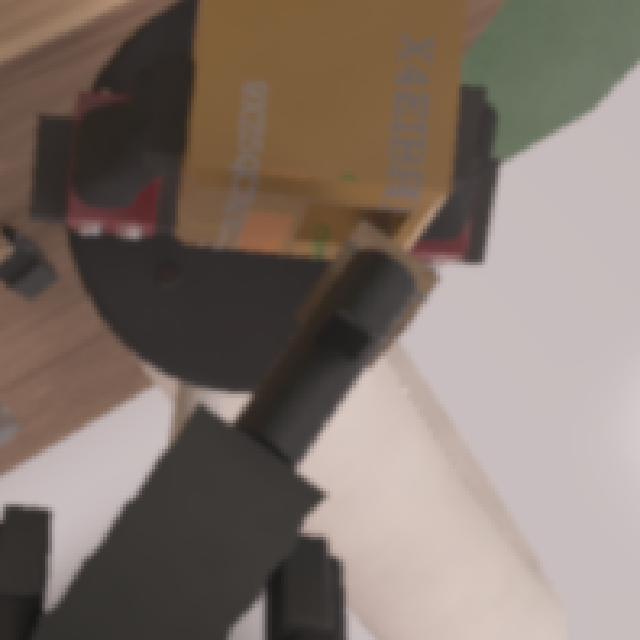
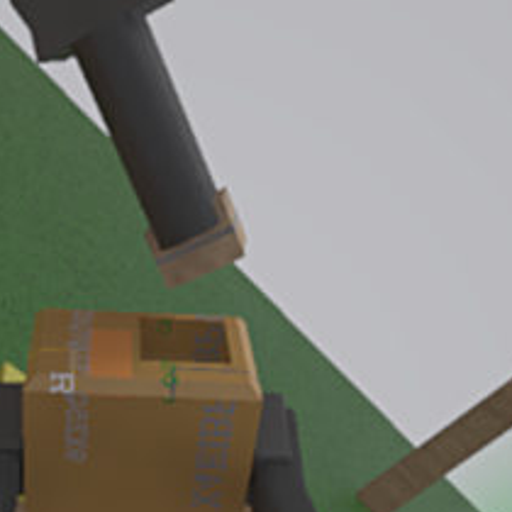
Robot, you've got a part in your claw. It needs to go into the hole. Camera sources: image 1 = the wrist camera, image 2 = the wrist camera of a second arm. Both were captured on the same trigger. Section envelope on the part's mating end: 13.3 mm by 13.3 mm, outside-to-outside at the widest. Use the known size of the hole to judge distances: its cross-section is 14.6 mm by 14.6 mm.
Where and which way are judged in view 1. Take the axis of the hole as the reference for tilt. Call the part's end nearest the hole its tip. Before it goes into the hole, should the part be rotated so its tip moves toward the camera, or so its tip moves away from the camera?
It should be rotated so its tip moves toward the camera.

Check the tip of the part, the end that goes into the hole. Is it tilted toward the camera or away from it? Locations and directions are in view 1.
Away from it

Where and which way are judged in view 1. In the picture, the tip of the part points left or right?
right

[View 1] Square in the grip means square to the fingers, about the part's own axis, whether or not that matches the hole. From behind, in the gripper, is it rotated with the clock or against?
with

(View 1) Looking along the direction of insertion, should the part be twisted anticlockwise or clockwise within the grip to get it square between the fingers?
anticlockwise

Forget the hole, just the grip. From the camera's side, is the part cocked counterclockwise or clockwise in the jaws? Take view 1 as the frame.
clockwise

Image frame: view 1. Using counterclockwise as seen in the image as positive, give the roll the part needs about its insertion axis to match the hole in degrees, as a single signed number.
6

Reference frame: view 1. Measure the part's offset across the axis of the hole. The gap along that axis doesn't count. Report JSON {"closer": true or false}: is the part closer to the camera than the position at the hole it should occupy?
{"closer": true}

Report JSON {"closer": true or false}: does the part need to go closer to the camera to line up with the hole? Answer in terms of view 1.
{"closer": false}

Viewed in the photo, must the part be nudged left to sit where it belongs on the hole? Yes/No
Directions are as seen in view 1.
Yes
